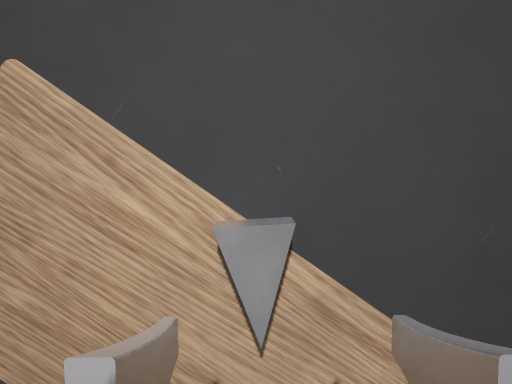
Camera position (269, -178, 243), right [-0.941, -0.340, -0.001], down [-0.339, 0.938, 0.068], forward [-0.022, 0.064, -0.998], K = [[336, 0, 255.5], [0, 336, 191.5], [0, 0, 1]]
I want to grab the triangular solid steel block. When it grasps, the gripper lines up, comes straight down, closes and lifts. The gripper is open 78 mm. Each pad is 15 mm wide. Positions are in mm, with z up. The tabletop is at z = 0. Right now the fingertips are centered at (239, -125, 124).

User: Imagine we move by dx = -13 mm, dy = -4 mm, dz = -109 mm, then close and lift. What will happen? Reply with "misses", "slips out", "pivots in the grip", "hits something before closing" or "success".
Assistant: hits something before closing

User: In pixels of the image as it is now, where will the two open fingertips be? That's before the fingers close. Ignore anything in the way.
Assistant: (234, 258) and (347, 257)
